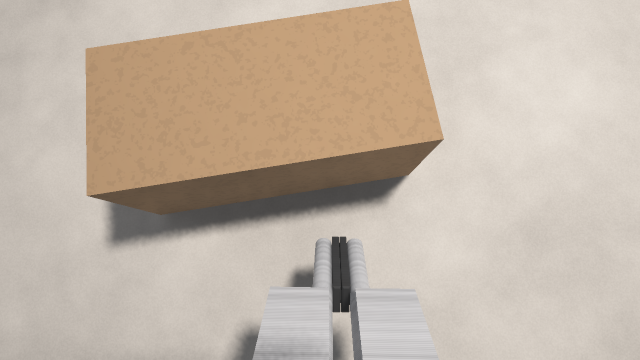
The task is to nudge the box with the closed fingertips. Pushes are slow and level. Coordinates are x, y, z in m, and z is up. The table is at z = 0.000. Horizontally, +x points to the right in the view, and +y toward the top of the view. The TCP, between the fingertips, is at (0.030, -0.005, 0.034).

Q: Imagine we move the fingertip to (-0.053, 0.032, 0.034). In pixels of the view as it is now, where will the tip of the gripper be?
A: (118, 149)

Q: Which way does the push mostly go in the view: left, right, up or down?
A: left

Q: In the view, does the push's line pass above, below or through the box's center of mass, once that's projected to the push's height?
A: Below it

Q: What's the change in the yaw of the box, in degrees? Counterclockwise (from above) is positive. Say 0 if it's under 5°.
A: -17
